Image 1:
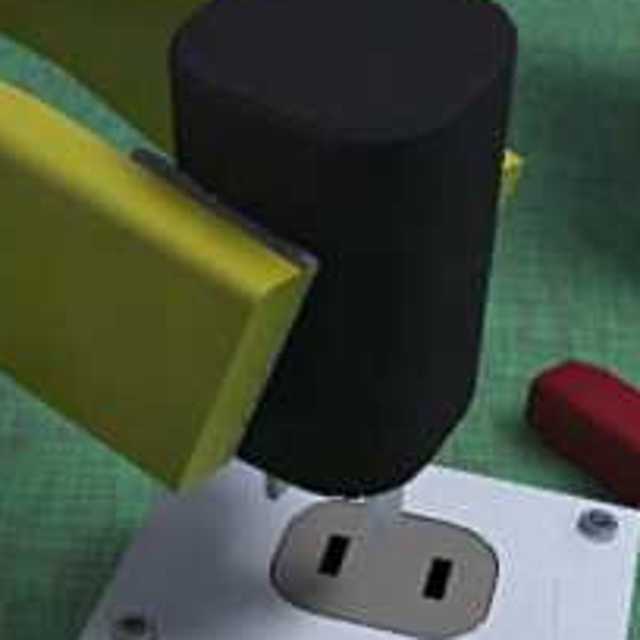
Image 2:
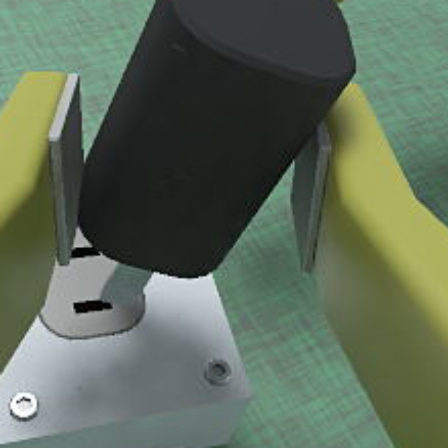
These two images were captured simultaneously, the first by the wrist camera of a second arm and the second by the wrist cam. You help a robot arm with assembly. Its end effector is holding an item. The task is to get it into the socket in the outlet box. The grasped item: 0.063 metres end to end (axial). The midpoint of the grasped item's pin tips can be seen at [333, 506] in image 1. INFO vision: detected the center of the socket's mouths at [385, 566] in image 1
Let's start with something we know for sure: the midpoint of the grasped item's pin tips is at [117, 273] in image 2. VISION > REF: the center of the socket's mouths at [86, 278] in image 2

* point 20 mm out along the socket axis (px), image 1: [404, 434]
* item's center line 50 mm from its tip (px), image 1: [342, 152]
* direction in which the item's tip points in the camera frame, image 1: [-0.02, 0.60, 0.80]
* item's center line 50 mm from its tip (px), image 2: [227, 77]
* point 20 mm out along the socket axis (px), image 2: [97, 216]
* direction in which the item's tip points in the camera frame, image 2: [-0.38, 0.66, 0.65]
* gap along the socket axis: 0.0107 m
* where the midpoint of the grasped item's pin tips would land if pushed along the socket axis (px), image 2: [111, 303]
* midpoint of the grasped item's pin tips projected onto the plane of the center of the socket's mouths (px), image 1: [326, 574]
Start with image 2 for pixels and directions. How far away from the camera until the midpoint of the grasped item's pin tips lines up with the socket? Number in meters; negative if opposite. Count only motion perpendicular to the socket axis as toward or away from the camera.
0.0048
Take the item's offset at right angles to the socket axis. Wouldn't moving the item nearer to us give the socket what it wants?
No
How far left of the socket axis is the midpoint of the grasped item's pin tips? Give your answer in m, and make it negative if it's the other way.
-0.0056
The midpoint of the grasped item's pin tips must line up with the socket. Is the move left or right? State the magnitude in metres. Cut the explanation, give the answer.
left, 0.0056 m
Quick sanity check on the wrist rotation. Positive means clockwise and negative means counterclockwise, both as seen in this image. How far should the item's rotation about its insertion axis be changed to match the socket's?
-16.9°
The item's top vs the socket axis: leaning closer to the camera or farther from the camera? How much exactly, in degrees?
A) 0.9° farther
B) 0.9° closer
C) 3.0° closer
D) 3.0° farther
D
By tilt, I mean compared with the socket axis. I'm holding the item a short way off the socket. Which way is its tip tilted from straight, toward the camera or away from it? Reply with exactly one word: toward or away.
toward
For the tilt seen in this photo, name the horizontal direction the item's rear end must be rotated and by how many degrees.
Left, 11.1°
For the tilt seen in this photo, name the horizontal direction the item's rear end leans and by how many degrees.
Right, 11.1°
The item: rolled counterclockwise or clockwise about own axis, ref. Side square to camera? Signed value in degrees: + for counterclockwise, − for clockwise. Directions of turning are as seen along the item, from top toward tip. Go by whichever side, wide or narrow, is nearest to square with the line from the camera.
19.3
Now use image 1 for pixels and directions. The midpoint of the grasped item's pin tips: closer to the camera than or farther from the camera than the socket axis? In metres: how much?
closer, 0.0027 m
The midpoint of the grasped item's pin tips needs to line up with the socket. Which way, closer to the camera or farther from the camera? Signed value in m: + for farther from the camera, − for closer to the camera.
0.0027
